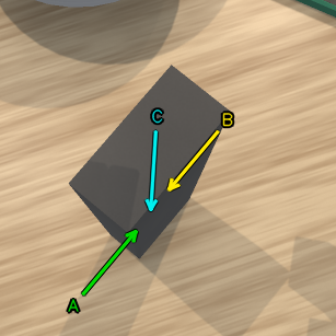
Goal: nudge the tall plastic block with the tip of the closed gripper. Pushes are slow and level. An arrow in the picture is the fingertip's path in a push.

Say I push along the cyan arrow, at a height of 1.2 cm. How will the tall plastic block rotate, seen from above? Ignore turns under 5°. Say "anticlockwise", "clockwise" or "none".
clockwise
